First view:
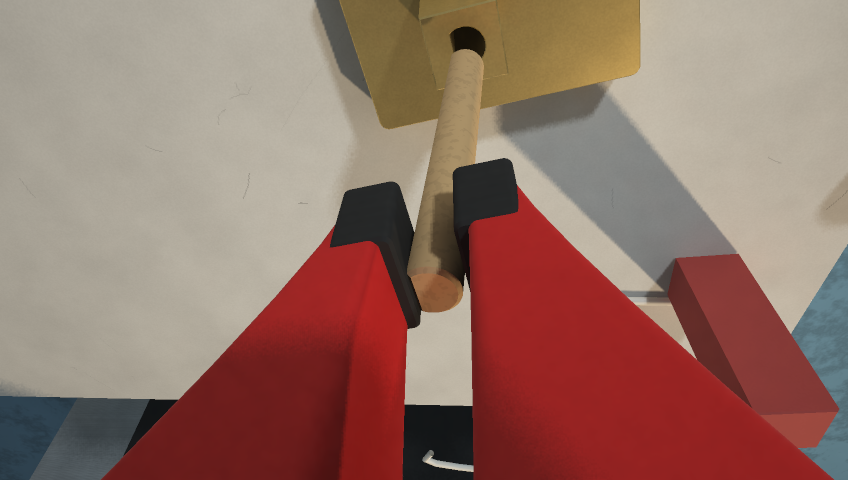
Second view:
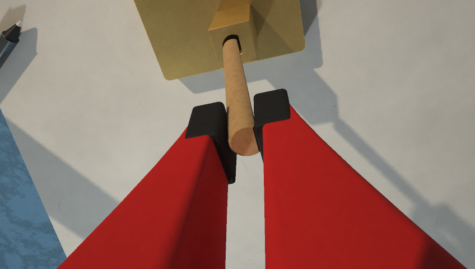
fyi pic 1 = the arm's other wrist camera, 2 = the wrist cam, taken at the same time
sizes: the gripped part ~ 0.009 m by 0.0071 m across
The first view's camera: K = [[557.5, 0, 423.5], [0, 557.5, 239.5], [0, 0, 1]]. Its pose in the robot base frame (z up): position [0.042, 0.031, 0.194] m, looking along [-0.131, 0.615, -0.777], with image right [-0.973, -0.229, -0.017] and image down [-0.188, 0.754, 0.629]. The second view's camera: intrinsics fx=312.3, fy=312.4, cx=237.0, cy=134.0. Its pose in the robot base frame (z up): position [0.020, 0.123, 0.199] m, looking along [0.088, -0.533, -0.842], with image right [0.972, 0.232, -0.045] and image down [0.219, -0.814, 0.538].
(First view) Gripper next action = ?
Tilt the gripped part's back end 6° right, pivoting on its tip. Shift the gripped part 1.3 mm toward the camera. Then push it straight in.
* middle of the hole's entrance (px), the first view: (465, 47)
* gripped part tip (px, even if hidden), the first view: (465, 66)
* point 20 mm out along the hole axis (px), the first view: (468, 79)
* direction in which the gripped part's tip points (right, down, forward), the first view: [0.12, -0.64, 0.76]
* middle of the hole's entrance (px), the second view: (233, 45)
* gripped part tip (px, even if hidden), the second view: (233, 48)
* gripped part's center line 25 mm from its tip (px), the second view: (235, 67)
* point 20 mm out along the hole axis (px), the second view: (230, 60)
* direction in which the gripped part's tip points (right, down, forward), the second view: [-0.06, -0.52, 0.85]
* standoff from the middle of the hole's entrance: 9.1 mm
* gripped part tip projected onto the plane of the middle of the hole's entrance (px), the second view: (234, 42)
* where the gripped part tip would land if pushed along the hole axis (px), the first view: (463, 52)
